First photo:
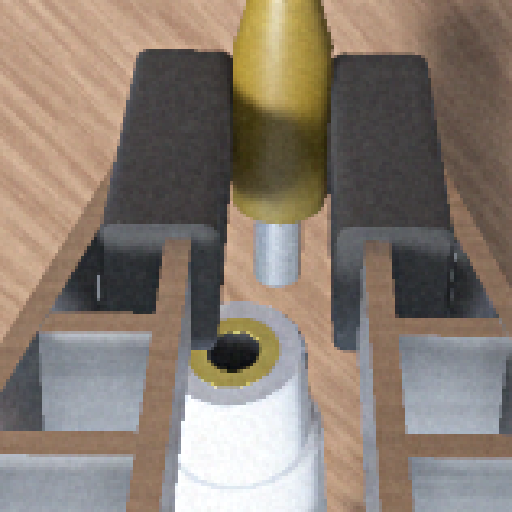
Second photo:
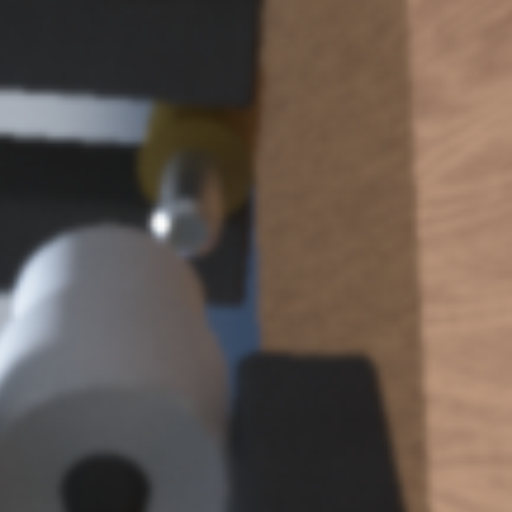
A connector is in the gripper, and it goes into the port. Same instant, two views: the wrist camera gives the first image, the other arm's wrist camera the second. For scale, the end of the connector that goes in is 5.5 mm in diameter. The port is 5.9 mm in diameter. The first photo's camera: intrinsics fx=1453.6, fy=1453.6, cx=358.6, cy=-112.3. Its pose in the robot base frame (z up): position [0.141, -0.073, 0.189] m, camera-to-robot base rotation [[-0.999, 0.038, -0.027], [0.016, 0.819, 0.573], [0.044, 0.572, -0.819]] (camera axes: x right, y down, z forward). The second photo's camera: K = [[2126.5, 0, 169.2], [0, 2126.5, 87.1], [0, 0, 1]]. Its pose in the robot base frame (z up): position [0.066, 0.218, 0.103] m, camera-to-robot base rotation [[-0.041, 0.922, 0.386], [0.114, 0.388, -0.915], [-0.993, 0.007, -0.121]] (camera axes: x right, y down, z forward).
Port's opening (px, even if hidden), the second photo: (109, 308)
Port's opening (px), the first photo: (234, 351)
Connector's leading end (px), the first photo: (276, 276)
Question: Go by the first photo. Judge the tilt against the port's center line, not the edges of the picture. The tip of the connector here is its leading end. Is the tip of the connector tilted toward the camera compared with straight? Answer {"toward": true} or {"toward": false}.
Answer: {"toward": true}
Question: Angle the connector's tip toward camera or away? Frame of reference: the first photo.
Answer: away
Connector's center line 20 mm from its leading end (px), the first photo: (281, 125)
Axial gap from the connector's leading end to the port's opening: 4.8 mm
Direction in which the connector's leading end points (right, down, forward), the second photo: [-0.09, 0.44, -0.89]
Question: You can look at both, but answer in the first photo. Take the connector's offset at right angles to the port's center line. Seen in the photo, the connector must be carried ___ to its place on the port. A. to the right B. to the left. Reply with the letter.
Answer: B
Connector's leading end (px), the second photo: (186, 232)
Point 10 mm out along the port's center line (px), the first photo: (228, 285)
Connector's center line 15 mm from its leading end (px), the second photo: (199, 150)
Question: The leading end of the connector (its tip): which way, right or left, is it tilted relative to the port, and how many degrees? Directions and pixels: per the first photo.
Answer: Left, 4°
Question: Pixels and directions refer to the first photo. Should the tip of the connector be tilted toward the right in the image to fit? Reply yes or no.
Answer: yes
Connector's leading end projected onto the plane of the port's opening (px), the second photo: (187, 258)
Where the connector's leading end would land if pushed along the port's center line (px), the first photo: (278, 307)
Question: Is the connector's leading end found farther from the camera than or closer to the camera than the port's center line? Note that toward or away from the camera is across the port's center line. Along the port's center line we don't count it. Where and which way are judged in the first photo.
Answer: Farther
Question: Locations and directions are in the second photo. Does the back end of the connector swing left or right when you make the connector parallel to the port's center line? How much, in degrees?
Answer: 6° left
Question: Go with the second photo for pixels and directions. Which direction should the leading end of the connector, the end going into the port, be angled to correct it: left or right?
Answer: right
